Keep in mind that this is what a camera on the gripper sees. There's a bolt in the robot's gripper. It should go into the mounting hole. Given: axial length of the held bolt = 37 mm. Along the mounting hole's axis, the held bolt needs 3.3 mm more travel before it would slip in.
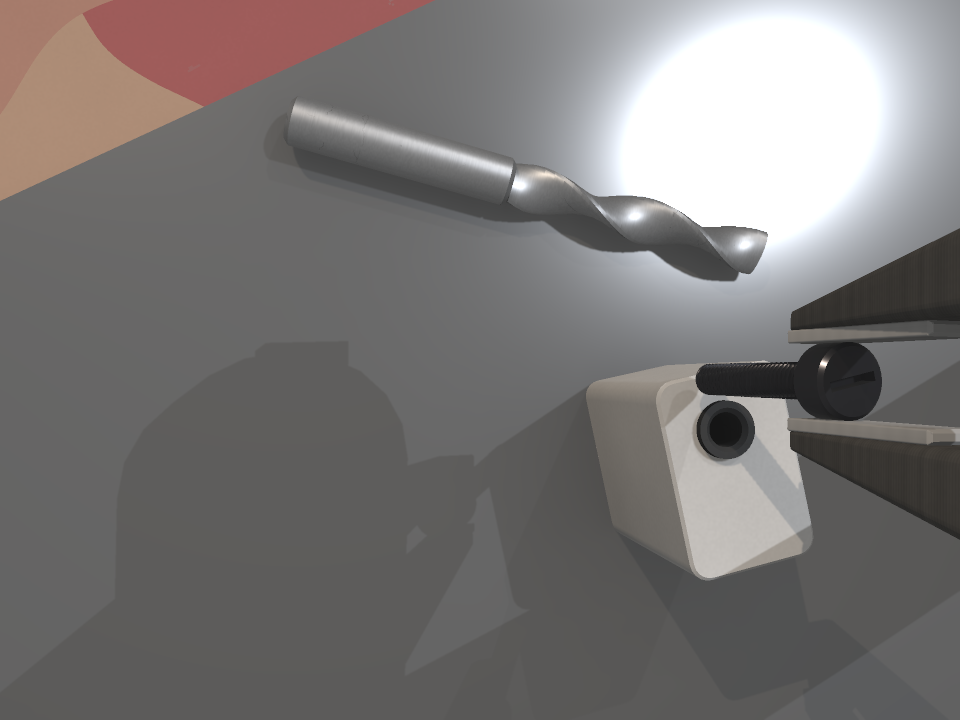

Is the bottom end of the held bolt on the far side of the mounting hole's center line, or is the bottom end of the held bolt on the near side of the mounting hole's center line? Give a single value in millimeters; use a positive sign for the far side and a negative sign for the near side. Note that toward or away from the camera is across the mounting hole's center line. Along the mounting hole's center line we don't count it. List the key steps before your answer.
Tip at [708, 379], mounting hole at [727, 429]
Gap along the axis ≈ 3.3 mm
Pushed straight in, it lands at [700, 379]
Its miss has a component of 29.9 px to the near side
Scale that way ≈ 4.91 px/mm
Offset = 29.9 / 4.91 = 6.1 mm
=> -6.1
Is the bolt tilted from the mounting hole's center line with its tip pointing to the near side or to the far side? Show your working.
If it were straight, the bolt would be seen about 25° from end-on
It's seen about 33° from end-on
Its back end leans 33 - 25 = 8° to the far side, so its tip points to the near side
=> Near side
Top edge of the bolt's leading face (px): [709, 363]
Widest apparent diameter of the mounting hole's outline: 35 px
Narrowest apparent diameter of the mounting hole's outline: 33 px
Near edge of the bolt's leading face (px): [694, 378]
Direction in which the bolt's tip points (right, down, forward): [-0.29, 0.01, 0.96]
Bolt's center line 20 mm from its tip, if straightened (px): [763, 379]
